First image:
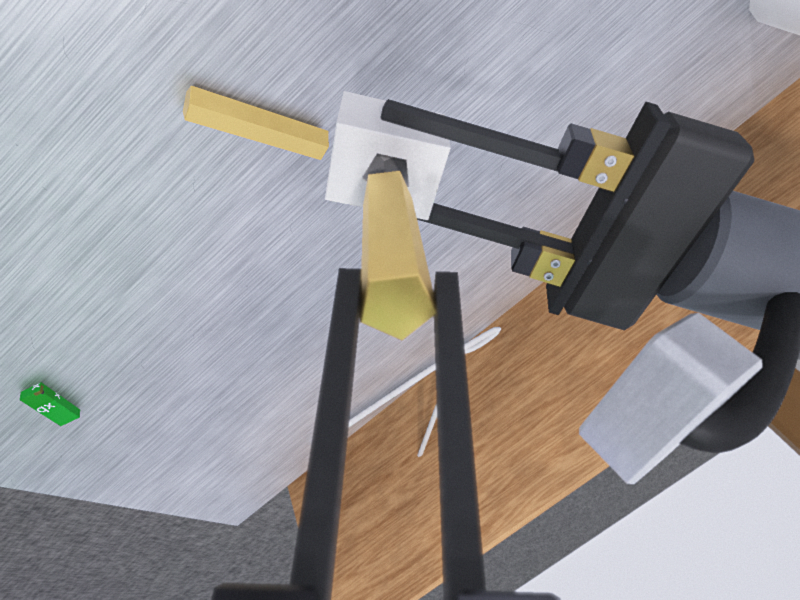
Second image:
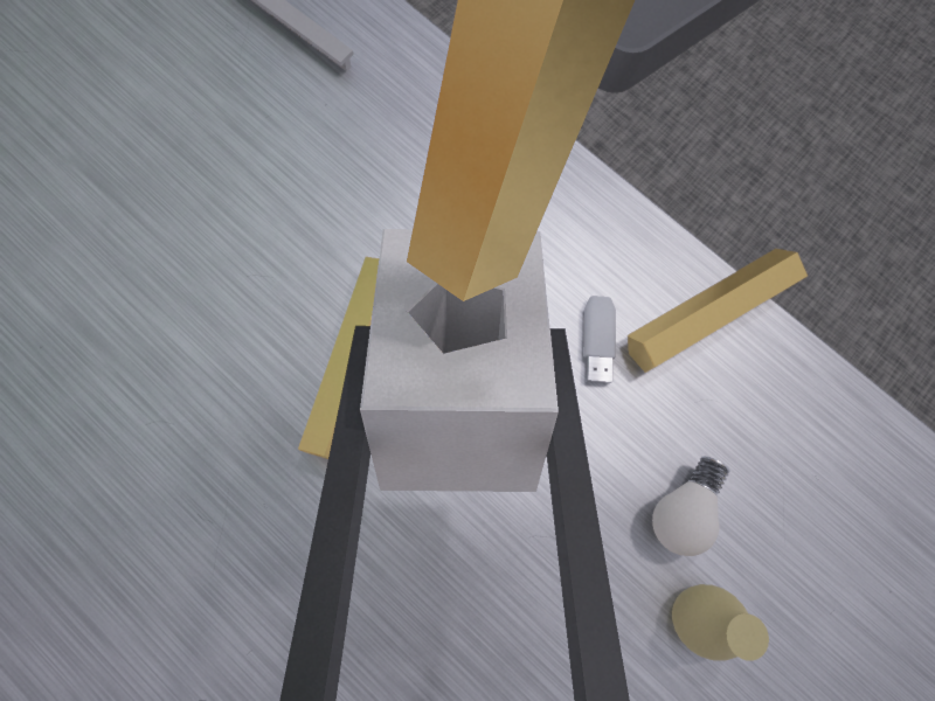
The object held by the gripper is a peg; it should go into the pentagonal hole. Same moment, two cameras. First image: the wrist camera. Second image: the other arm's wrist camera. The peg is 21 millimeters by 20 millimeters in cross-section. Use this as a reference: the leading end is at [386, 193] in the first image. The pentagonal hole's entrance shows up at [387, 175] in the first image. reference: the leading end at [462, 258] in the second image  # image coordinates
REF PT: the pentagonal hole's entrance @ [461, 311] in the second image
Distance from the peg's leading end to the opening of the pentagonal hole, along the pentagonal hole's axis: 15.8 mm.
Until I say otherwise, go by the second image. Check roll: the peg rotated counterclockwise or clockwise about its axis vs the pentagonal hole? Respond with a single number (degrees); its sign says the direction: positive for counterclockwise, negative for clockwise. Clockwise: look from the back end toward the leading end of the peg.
+19
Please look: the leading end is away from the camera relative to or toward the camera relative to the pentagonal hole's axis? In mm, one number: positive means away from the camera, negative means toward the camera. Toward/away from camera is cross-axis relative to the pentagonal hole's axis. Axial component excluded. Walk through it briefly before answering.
The second image: leading end at [462, 258], pentagonal hole at [461, 311]
The first image: leading end at [386, 193], pentagonal hole at [387, 175]
Let g be the gap along the axis, d the offset away from the second image's camera, and s the offset to the right in the second image
s ≈ 0.0 mm
In the second image it looks 10.1 mm out along the axis: 0.64 g + 0.77 d = 10.1
In the first image it looks 0.0 mm across the axis (right is positive): -0.98 d + 0.18 s = 0.0
Solving: g = 15.8 mm, d = 0.0 mm
So: 0.0
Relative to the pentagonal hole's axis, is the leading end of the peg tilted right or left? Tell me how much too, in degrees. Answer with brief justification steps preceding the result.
Leading end at [462, 258]
30 mm back along its center line: [504, 118]
If it were straight, that would be at [464, 113]
The difference has a component of 40.3 px right
At about 6.73 px/mm, that's 40.3 / 6.73 = 6.0 mm
Its back end leans asin(6.0 / 30) = 12° that way, so its leading end points left
So: Left, 12°
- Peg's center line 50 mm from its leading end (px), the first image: [391, 240]
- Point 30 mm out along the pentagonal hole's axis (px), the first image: [386, 211]
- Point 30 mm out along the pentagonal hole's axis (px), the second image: [463, 198]
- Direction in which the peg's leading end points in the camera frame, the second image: [-0.22, 0.57, 0.79]
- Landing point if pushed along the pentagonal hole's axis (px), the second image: [461, 311]
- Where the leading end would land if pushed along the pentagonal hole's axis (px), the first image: [387, 175]
